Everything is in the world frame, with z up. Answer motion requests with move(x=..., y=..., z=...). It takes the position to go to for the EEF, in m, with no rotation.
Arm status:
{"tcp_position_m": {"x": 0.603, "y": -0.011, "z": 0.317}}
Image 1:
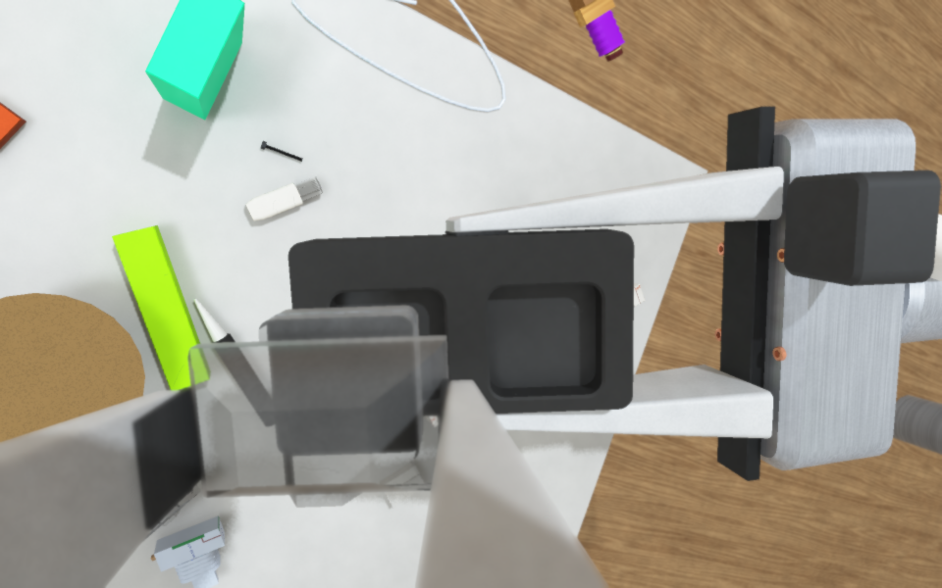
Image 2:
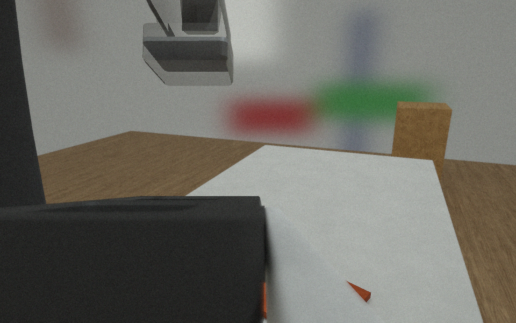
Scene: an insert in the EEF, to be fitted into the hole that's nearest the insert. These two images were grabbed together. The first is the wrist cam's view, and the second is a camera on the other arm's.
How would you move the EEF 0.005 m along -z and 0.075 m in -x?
move(x=0.528, y=-0.011, z=0.312)
